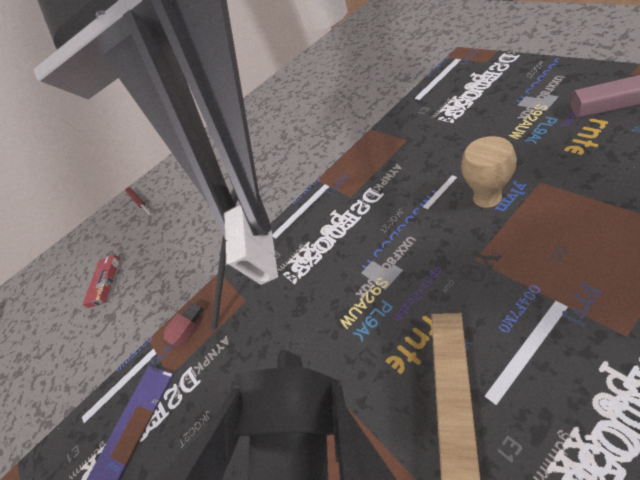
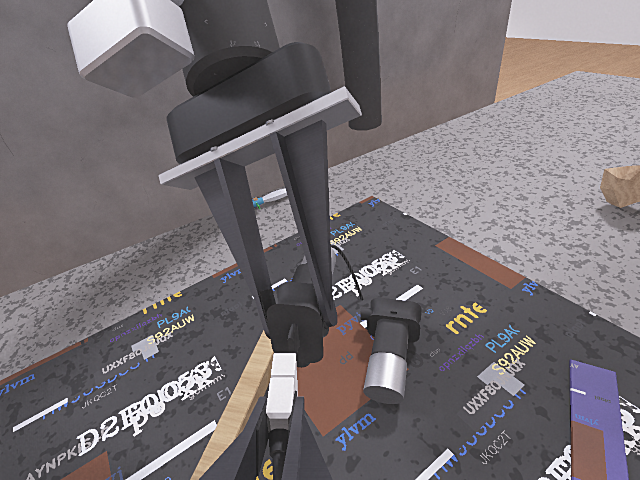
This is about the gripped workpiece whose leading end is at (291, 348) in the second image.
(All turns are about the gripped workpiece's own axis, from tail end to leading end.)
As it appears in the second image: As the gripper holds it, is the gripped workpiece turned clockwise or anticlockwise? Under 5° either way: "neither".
clockwise

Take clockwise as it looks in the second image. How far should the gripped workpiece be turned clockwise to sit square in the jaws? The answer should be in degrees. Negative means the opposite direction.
-23

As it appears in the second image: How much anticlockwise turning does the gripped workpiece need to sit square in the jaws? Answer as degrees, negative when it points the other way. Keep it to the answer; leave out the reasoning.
23
